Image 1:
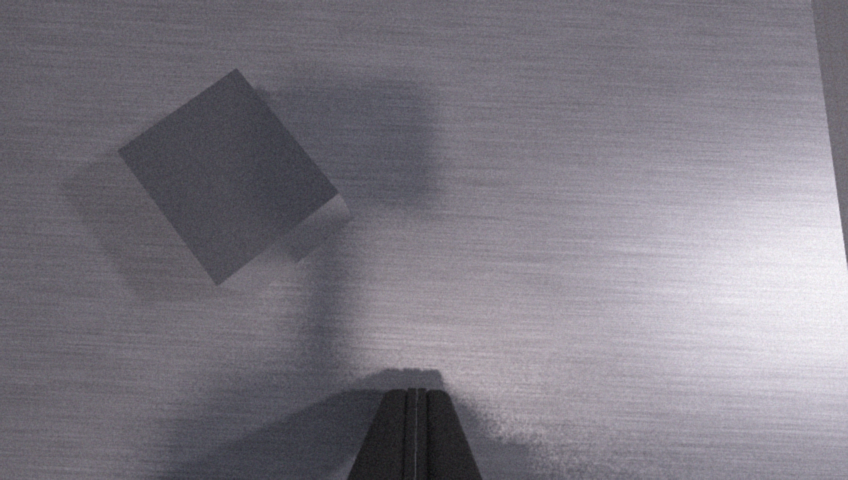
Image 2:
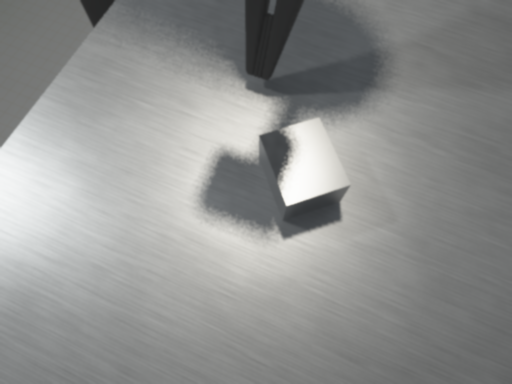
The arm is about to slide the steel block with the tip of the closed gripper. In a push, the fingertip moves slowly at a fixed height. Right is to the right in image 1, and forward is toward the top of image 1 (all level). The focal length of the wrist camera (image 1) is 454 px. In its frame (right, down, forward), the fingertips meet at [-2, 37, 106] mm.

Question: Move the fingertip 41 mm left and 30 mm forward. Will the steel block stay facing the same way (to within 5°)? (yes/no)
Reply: no

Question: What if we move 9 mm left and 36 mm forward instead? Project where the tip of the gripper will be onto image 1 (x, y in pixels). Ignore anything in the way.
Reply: [380, 246]

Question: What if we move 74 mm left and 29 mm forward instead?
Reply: [111, 272]
